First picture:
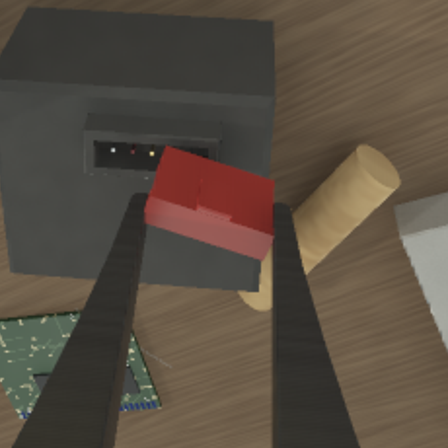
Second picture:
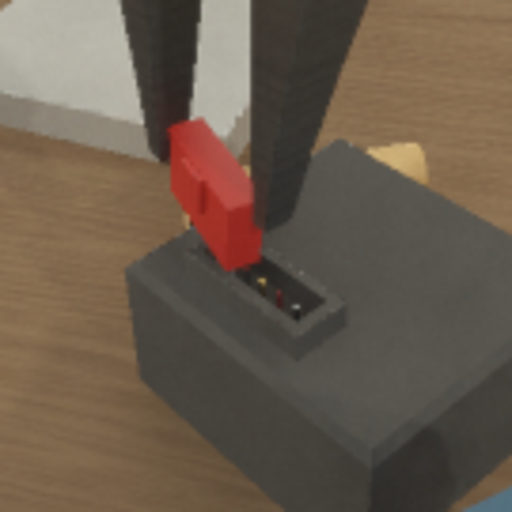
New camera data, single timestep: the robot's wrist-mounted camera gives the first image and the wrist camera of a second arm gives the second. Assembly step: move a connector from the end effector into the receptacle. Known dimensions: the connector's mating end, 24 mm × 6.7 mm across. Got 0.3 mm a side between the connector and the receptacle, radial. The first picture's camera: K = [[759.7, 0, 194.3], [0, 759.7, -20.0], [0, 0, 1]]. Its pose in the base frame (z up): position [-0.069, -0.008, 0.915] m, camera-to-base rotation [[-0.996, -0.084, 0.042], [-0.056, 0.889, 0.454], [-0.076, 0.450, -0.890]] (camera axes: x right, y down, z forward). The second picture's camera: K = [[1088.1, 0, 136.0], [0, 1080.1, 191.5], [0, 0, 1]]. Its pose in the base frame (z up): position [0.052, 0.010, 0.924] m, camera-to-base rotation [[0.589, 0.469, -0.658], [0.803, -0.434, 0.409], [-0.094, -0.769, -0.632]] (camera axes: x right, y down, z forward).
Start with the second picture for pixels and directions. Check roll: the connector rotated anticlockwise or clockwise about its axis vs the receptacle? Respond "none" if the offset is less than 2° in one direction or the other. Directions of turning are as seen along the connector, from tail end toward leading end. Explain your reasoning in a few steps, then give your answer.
Across its leading end, its midline runs from (197, 231) to (230, 220)
Matched to the receptacle, that would run from (200, 233) to (227, 217)
So it's rolled about 16° clockwise
Answer: Clockwise
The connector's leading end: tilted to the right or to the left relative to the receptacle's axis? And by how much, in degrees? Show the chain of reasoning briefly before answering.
Leading end at (214, 225)
10 mm back along its center line: (214, 185)
If it were straight, that would be at (211, 184)
The difference has a component of 2.9 px to the right
At about 5.58 px/mm, that's 2.9 / 5.58 = 0.5 mm
Its tail end leans asin(0.5 / 10) = 3° that way, so its leading end points to the left
Answer: Left, 3°
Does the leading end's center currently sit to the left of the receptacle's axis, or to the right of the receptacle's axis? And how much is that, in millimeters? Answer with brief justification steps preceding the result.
Leading end at (214, 225), receptacle at (262, 275)
Gap along the axis ≈ 2.3 mm
Pushed straight in, it lands at (214, 235)
Its miss has a component of 46.0 px to the left
Scale that way ≈ 5.51 px/mm
Offset = 46.0 / 5.51 = 8.3 mm
Answer: Left, 8.3 mm
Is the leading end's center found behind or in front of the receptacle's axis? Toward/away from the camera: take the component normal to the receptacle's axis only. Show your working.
The second picture: leading end at (214, 225), receptacle at (262, 275)
The first picture: leading end at (215, 173), receptacle at (150, 157)
Let g be the gap along the axis, d the offset away from the second picture's camera, and s the offset to the right in the second picture
s ≈ -8.4 mm
In the second picture it looks 9.4 mm out along the axis: 0.72 g + 0.7 d + 0.02 s = 9.4
In the first picture it looks 14.1 mm across the axis (right is positive): 0.85 d - 0.52 s = 14.1
Solving: g = 2.2 mm, d = 11.4 mm
Answer: Behind
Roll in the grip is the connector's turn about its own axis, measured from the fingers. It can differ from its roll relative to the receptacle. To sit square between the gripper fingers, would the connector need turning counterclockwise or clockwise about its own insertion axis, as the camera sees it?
Counterclockwise
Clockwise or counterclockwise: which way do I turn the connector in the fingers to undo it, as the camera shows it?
counterclockwise
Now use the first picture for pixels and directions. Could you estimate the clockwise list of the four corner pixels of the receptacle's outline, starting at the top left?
(93, 140), (208, 148), (207, 175), (94, 167)
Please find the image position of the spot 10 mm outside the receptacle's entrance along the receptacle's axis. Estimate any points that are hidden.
(144, 190)
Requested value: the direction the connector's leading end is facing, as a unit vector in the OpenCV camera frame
[0.13, -0.47, 0.87]
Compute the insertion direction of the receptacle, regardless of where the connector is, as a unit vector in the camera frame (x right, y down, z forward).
[0.08, -0.45, 0.89]
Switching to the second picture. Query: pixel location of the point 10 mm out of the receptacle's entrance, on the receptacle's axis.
(261, 233)
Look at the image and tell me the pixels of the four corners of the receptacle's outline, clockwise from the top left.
(201, 251), (231, 233), (327, 301), (297, 322)
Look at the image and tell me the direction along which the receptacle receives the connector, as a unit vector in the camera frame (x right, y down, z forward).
[0.09, 0.77, 0.63]
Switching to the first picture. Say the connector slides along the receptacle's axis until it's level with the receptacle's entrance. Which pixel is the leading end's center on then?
(216, 166)
